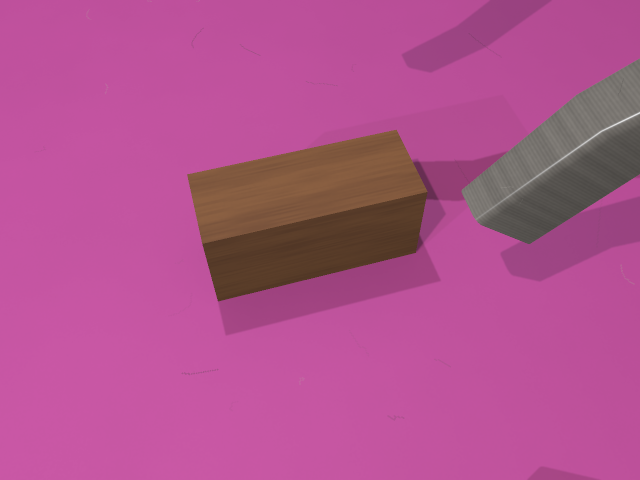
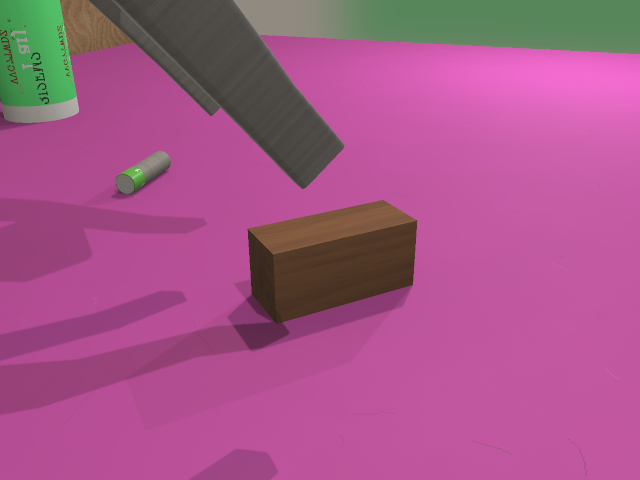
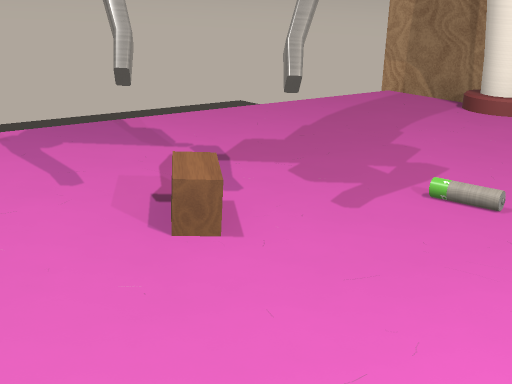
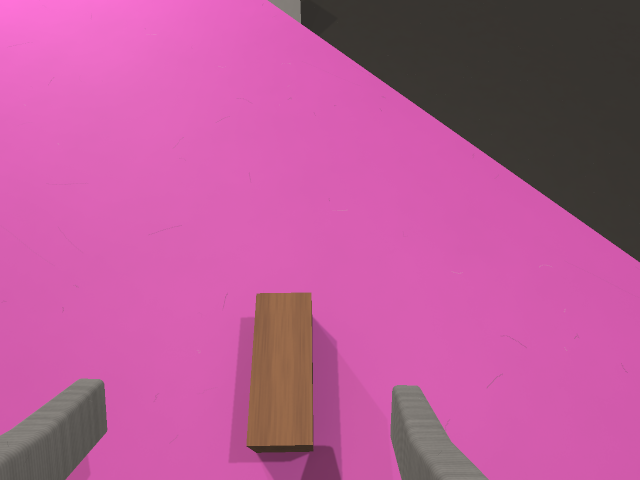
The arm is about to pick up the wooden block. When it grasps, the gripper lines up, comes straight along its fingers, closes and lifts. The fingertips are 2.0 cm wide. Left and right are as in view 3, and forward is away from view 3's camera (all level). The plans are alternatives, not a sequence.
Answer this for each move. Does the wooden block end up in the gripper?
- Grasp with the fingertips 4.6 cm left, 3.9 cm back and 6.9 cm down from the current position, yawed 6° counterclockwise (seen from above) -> No.
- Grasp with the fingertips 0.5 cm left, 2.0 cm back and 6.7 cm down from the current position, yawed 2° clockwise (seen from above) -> Yes.
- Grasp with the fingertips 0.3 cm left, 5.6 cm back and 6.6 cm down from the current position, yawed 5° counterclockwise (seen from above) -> Yes.
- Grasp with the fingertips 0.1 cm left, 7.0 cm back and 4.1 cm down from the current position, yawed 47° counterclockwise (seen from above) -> No.
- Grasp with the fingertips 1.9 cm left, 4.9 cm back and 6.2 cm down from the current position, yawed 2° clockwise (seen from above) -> Yes.
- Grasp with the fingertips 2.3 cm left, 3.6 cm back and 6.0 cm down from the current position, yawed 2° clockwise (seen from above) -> Yes.
